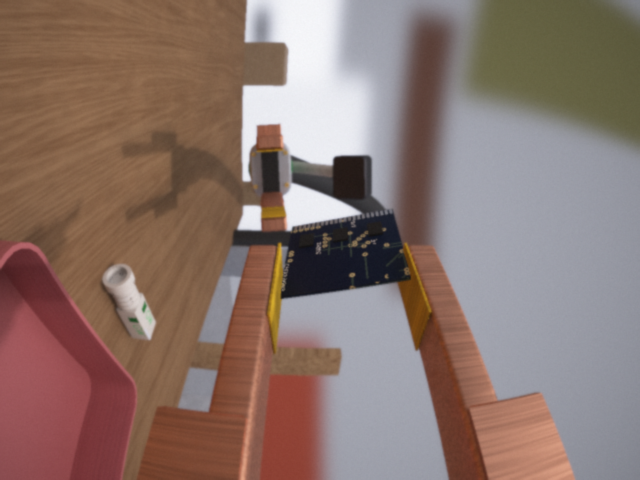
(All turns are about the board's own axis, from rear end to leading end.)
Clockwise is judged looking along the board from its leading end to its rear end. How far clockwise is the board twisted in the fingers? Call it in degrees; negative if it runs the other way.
+14
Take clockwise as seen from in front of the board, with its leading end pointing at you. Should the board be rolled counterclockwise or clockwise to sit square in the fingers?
Counterclockwise
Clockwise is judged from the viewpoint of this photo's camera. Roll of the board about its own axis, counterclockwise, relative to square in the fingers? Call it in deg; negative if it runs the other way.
+14
